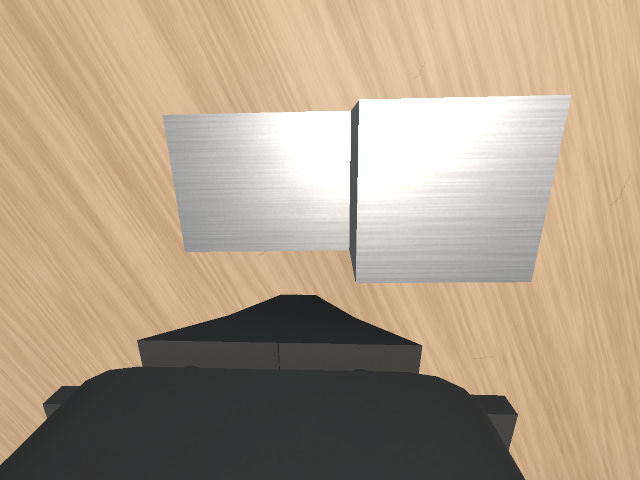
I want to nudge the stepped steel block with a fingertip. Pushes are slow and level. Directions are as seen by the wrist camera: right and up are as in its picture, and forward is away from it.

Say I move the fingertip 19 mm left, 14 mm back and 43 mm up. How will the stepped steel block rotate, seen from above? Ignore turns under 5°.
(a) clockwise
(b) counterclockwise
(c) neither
a

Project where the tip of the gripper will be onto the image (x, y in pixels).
(238, 186)
